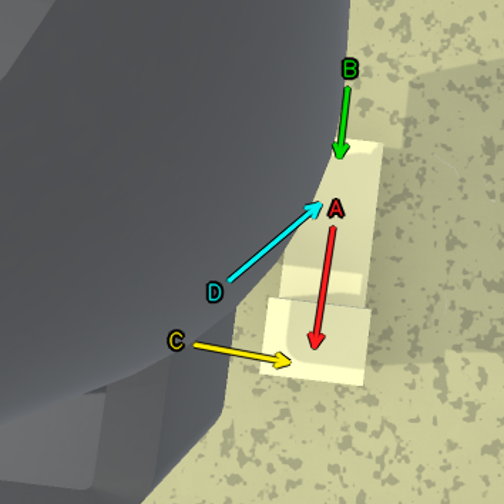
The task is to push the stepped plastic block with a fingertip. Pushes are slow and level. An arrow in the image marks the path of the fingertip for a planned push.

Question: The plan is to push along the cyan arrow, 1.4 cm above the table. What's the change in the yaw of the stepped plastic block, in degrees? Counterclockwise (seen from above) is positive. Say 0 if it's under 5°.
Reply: -27
